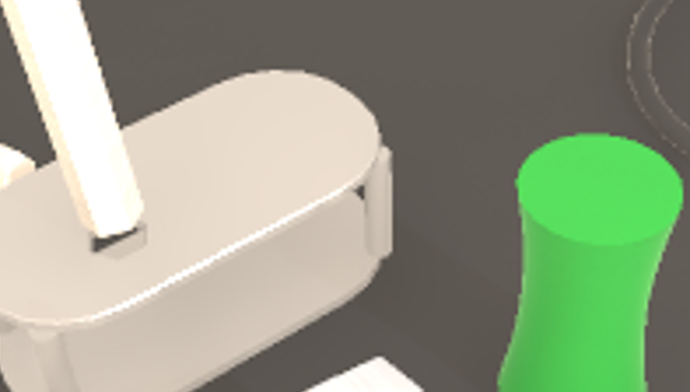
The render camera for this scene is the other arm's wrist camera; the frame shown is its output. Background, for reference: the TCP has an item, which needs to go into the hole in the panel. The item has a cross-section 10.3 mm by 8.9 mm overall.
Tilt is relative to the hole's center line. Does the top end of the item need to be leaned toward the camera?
Yes

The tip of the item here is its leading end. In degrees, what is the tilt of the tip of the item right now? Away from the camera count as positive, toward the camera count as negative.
-4°

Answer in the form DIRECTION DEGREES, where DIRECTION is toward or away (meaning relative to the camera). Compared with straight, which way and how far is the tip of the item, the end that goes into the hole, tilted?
toward 4

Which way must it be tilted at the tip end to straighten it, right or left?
left

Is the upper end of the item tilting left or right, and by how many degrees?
Left, 4 degrees

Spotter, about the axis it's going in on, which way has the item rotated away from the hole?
Clockwise

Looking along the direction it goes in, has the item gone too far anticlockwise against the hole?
No

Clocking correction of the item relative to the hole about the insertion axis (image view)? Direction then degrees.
CCW 22 deg
